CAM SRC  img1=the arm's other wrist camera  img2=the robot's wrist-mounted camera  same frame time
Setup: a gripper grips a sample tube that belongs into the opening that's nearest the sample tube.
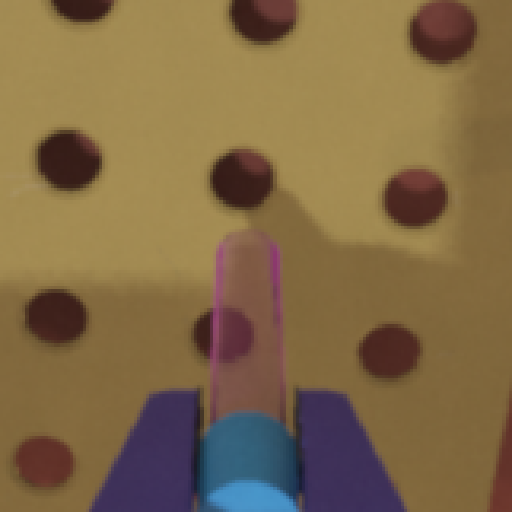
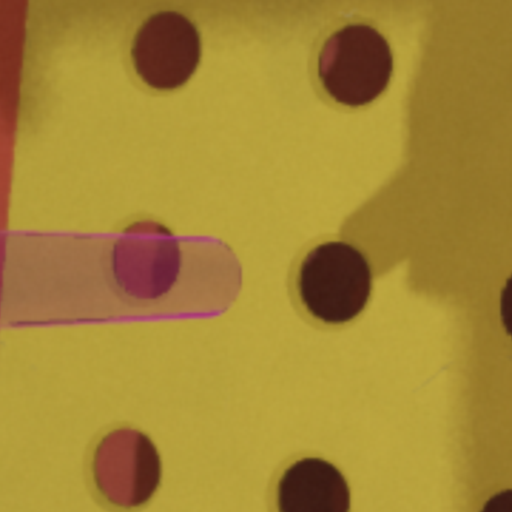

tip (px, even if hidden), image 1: [248, 255]
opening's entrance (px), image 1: [242, 182]
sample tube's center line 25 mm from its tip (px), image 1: [248, 337]
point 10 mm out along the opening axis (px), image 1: [242, 206]
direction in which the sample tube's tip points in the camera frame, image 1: [0.00, -0.37, 0.93]
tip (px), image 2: [209, 277]
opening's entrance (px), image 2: [330, 282]
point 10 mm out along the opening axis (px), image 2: [290, 283]
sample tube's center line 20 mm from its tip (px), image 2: [97, 278]
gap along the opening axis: 27.5 mm
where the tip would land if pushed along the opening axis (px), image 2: [330, 276]
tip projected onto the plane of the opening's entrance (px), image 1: [248, 182]
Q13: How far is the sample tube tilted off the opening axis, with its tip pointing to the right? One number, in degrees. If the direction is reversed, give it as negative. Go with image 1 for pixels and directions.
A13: 0
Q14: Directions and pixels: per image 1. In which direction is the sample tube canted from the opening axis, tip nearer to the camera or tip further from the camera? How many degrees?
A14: 0 deg
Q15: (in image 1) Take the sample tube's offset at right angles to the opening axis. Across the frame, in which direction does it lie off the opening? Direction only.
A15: right
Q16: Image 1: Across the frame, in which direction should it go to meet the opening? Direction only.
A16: left
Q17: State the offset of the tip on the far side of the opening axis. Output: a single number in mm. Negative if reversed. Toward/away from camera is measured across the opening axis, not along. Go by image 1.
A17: 0.0
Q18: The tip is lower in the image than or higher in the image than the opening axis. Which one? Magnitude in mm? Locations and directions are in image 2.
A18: 0.8 mm higher
